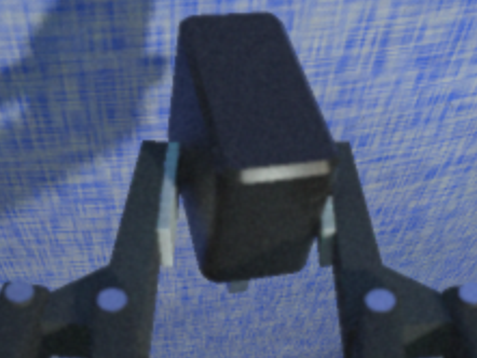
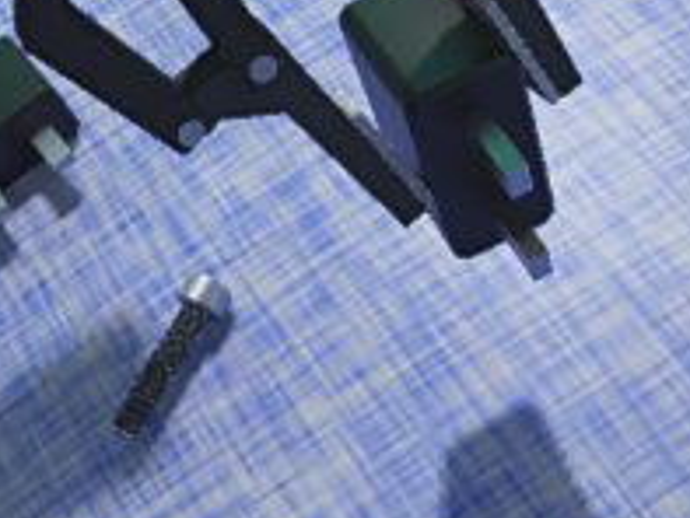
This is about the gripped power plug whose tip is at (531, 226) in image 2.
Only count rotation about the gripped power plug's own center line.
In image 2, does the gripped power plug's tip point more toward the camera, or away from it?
Toward

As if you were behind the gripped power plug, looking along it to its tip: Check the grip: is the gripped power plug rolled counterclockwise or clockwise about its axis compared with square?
Counterclockwise
